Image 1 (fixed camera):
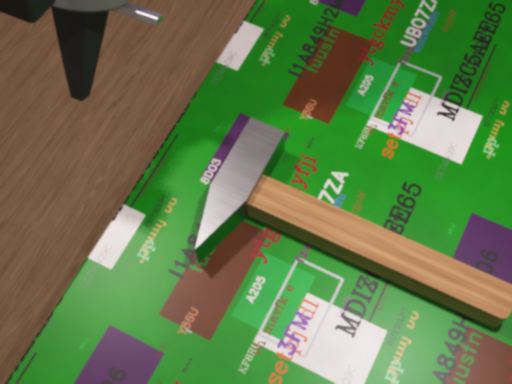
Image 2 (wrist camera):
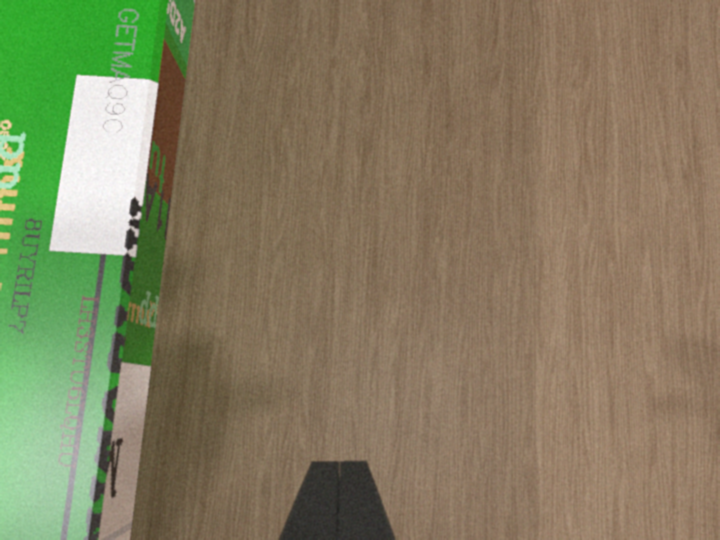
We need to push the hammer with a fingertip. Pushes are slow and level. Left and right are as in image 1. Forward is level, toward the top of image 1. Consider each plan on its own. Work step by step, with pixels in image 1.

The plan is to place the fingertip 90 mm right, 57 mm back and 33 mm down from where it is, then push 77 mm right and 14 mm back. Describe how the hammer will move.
Center of mass: [254, 187]
Path: [192, 178] to [287, 193]
Looking along the push, its line passes 1 mm left of the center of mass.
That leaves almost no lever to turn it.
Answer: It slides along with almost no turn.

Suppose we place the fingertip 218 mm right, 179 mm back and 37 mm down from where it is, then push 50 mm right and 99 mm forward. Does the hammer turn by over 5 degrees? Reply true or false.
Center of mass: [254, 187]
Path: [358, 324] to [413, 203]
Looking along the push, its line passes 120 mm right of the center of mass.
Pushing on the right turns it counterclockwise.
Answer: true

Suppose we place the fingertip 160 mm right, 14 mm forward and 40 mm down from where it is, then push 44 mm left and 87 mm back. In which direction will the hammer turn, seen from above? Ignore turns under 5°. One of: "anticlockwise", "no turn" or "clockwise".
Center of mass: [254, 187]
Path: [277, 108] to [224, 199]
Looking along the push, its line passes 19 mm right of the center of mass.
Pushing on the right turns it counterclockwise.
Answer: anticlockwise

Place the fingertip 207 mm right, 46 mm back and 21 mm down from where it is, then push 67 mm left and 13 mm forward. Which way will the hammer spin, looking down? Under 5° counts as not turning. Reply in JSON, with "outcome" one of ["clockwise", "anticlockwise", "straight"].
Center of mass: [254, 187]
Path: [336, 157] to [253, 144]
Looking along the push, its line passes 34 mm right of the center of mass.
Pushing on the right turns it counterclockwise.
Answer: {"outcome": "anticlockwise"}
